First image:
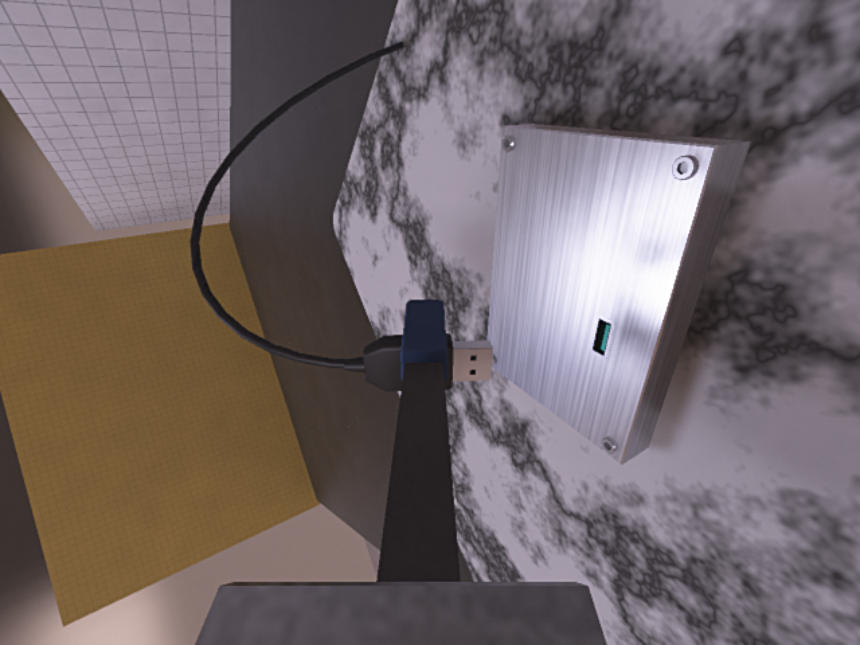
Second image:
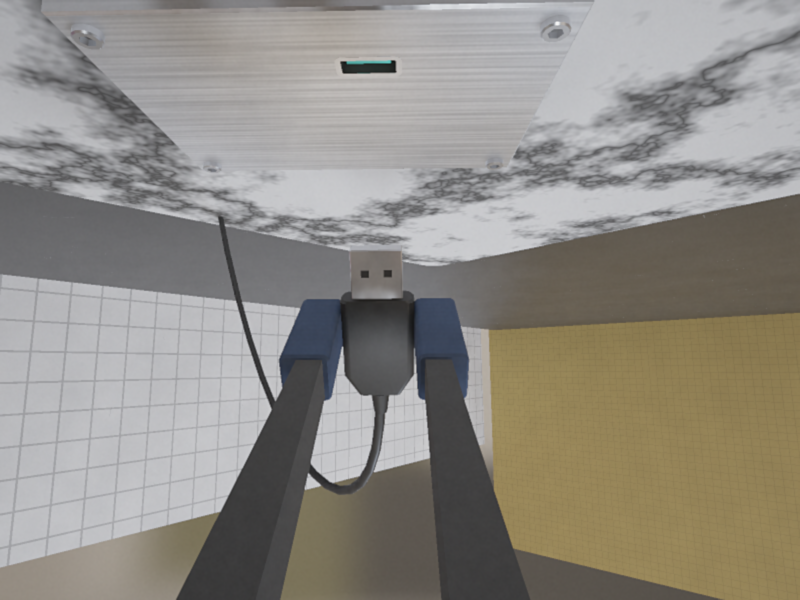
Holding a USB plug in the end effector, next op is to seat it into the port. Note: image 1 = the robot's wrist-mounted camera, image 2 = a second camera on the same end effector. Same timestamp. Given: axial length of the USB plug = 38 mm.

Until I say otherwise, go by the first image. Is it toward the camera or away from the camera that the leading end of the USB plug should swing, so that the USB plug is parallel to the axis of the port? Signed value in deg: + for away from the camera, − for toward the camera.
22

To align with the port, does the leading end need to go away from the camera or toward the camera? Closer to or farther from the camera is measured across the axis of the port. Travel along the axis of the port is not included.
Toward

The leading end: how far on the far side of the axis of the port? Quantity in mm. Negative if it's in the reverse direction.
8.2

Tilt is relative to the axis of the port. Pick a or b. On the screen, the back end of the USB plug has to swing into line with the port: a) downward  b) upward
a
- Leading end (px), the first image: x=490, y=360
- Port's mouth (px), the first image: x=601, y=337
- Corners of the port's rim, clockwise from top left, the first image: x=599, y=317, x=611, y=323, x=604, y=356, x=592, y=349
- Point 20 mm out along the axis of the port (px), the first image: x=558, y=355
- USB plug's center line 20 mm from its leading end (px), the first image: x=425, y=362
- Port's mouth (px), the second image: x=368, y=67
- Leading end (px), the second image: x=375, y=247
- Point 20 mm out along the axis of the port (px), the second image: x=368, y=152
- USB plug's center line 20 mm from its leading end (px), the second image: x=378, y=326
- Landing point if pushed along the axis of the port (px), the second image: x=375, y=92
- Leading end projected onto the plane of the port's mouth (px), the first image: x=576, y=327

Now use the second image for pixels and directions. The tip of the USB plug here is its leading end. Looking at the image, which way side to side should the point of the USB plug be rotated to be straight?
Right

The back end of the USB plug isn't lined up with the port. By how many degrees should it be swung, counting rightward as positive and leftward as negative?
-2°
